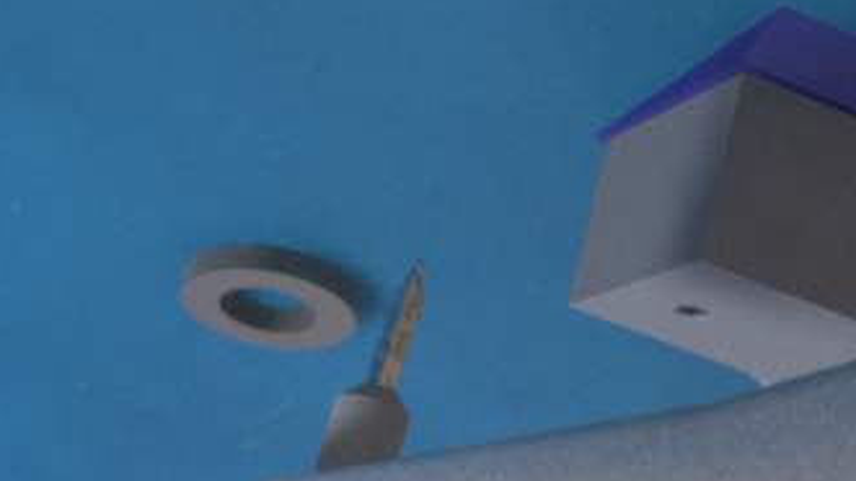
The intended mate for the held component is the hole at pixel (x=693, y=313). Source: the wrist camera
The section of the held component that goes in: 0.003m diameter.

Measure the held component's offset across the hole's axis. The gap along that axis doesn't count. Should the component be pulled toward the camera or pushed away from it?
pushed
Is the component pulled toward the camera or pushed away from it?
pulled
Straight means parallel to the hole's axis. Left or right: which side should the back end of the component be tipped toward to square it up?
Right
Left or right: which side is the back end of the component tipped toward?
Left
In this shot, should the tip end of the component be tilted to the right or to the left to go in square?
It should be tilted to the left.
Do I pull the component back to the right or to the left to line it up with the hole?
right
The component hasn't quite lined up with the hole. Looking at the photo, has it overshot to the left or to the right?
It has overshot to the left.
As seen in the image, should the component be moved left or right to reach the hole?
Right
